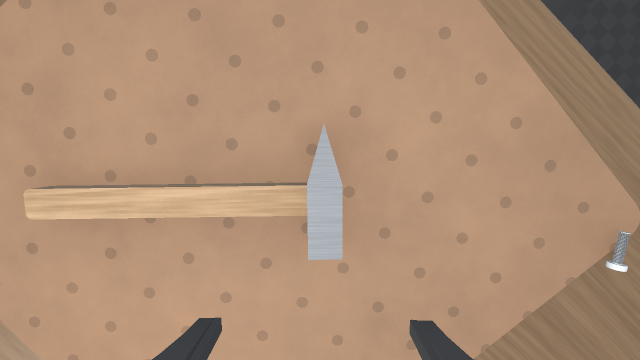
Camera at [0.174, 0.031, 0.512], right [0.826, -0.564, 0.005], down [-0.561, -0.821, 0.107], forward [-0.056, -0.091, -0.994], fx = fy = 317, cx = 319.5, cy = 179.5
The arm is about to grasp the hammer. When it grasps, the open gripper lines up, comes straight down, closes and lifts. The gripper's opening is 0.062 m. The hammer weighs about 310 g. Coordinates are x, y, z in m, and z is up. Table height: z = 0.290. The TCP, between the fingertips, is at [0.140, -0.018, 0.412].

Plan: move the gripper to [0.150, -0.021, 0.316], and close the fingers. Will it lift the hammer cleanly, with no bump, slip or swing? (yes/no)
no

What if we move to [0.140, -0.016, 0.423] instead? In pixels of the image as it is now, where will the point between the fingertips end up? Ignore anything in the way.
[312, 339]

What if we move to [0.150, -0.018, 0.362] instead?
[333, 256]

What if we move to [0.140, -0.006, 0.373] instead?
[301, 255]
